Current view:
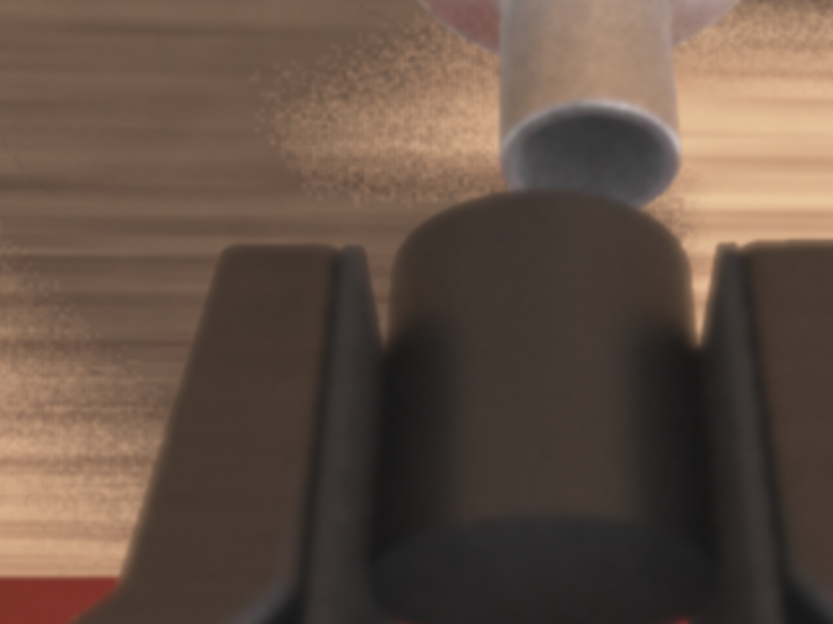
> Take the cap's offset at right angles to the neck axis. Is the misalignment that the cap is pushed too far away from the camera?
No
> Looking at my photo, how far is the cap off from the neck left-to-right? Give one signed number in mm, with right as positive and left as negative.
-2.9 mm
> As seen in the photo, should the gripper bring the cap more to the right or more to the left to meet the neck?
It should bring it more to the right.
